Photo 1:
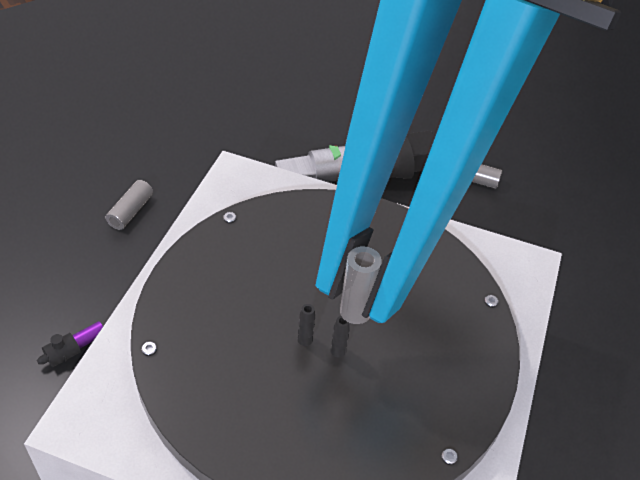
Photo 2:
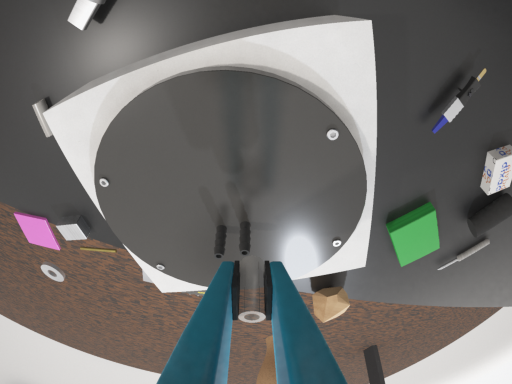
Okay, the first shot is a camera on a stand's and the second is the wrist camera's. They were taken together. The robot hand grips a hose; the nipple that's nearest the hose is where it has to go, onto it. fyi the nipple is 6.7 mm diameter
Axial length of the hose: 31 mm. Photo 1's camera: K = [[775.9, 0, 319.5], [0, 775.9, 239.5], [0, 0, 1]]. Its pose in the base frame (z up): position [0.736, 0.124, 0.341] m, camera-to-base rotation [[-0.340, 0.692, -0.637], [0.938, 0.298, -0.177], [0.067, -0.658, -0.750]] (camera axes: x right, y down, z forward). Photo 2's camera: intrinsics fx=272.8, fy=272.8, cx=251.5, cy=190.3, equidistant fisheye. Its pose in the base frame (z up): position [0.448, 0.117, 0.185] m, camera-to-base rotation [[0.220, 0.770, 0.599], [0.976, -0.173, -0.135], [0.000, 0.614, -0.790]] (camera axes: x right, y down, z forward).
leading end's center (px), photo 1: [355, 311]
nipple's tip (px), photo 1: [342, 320]
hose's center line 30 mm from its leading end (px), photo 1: [364, 262]
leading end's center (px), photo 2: [251, 262]
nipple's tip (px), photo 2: [244, 253]
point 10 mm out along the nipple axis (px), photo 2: [244, 267]
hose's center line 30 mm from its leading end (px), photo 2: [251, 314]
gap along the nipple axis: 8 mm
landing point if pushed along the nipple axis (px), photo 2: [251, 251]
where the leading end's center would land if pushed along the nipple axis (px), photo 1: [353, 323]

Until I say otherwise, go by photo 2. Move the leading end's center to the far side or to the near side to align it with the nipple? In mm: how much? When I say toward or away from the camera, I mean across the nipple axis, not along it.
far side, 2 mm
